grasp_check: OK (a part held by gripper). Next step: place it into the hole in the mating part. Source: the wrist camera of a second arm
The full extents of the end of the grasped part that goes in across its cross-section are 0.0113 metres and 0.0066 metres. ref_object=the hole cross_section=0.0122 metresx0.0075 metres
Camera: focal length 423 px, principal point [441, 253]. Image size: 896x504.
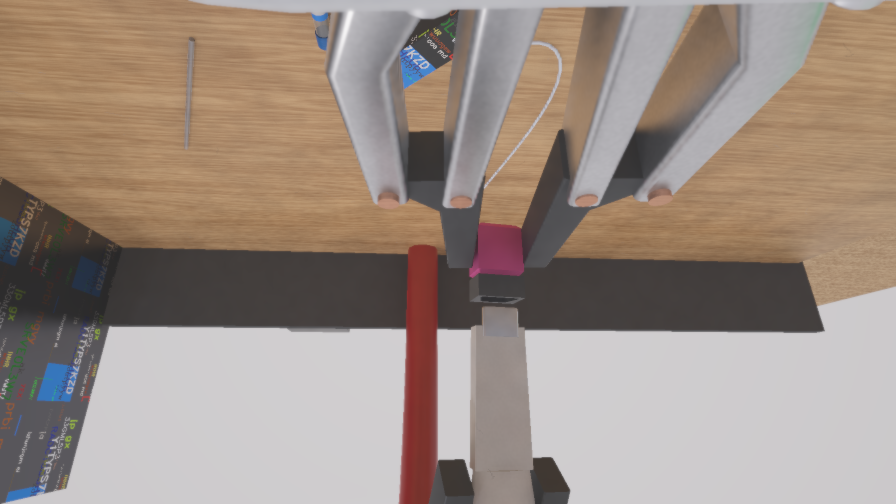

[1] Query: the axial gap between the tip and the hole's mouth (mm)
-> 3
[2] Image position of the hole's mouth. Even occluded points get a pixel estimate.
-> [496, 299]
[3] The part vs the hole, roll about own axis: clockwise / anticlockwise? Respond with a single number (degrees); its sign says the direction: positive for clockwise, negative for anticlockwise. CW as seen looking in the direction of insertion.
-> 0.0
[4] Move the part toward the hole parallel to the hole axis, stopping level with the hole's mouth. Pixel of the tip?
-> [496, 299]
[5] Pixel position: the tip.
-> [497, 308]
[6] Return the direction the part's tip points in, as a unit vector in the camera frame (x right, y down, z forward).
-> [0.01, -0.95, 0.30]
